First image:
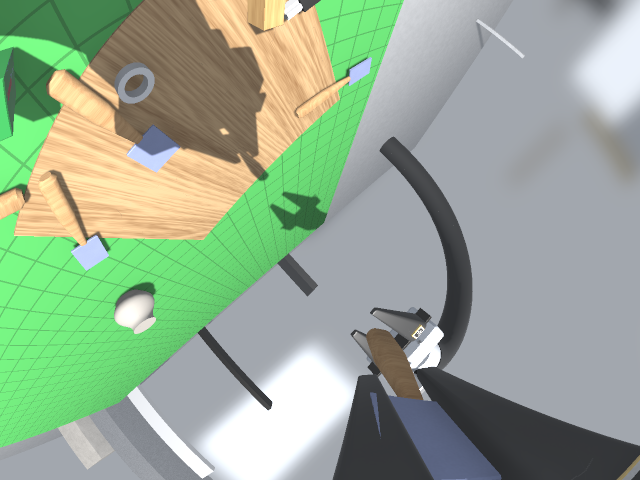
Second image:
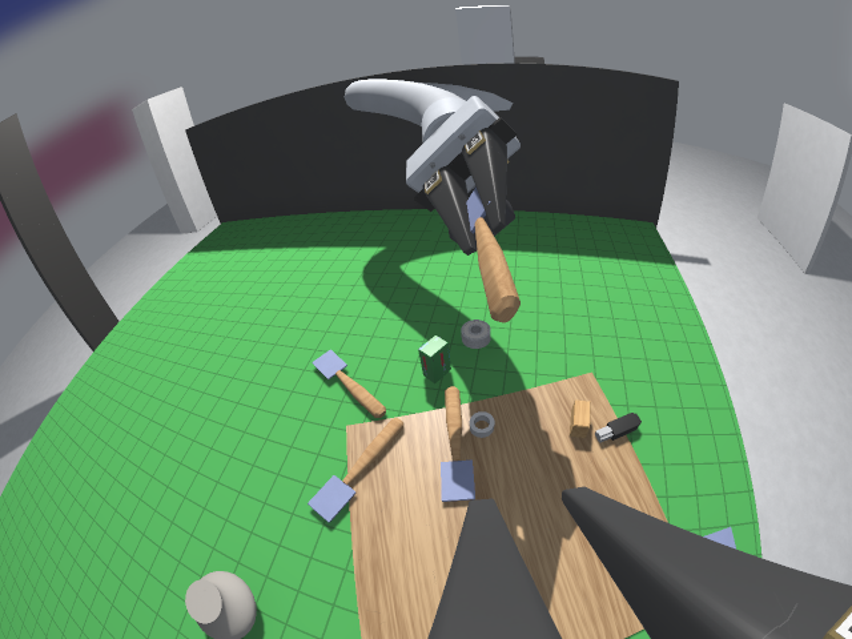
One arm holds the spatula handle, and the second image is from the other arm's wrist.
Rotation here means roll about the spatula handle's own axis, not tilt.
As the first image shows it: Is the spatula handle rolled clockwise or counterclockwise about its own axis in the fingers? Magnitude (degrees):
16° clockwise
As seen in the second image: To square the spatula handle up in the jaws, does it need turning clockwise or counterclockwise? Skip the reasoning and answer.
clockwise
